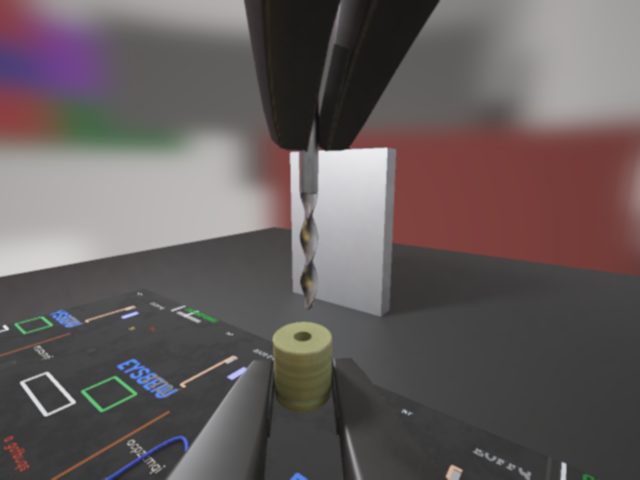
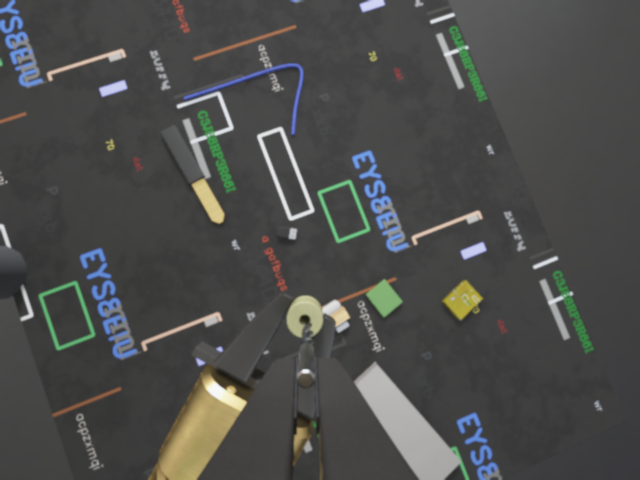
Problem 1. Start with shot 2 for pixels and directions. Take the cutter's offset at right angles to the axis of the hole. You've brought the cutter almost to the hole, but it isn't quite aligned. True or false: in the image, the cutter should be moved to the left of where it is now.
True
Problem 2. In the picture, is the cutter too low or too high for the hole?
It's too low in the picture.
